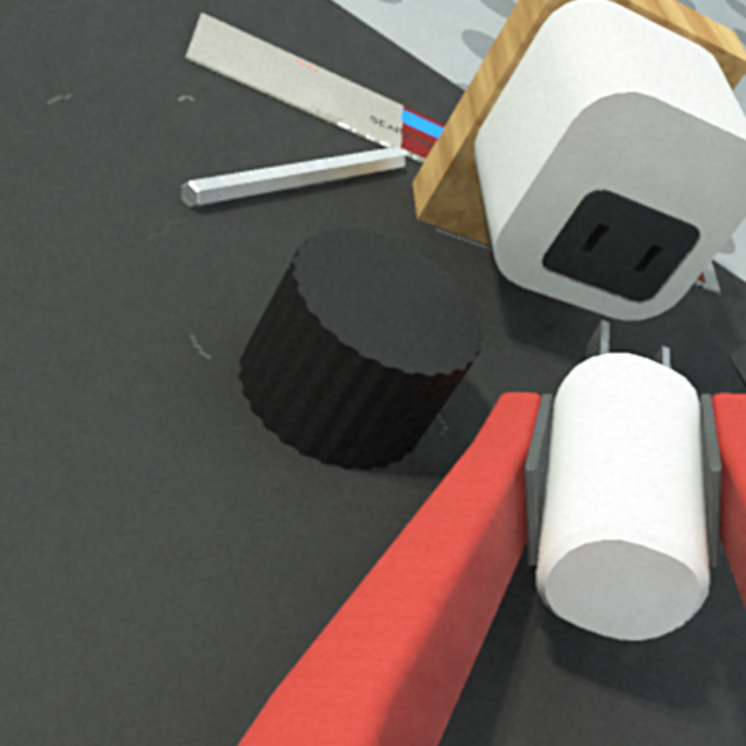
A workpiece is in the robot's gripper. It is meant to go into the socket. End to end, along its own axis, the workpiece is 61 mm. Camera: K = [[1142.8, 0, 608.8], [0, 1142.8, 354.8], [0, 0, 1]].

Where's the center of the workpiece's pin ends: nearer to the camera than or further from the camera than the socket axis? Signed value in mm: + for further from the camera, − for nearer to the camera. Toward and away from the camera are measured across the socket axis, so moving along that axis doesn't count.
6.6

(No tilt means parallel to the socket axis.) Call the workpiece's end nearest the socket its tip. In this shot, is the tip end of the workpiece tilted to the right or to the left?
It's tilted to the right.

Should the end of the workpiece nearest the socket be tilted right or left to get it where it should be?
left

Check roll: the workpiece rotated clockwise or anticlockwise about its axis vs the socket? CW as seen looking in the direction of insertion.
anticlockwise

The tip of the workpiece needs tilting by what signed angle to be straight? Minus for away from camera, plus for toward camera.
+10°

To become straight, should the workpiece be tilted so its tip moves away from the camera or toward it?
It should be tilted so its tip moves toward the camera.

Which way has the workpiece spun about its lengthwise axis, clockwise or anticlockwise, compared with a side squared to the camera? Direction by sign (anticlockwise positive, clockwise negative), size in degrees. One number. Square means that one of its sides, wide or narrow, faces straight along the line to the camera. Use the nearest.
-27

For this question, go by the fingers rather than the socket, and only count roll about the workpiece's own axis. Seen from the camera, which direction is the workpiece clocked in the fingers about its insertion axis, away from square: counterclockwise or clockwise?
clockwise

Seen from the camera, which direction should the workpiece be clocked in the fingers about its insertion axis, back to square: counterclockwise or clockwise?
counterclockwise
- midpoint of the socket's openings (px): (621, 249)
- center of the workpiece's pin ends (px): (628, 345)
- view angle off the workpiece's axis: 36°
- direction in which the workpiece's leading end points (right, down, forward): [0.03, -0.60, 0.80]
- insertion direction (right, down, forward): [-0.19, -0.69, 0.70]
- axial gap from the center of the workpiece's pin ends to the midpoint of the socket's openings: 19.2 mm
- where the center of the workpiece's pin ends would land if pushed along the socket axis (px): (608, 279)
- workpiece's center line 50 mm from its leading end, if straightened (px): (693, 560)
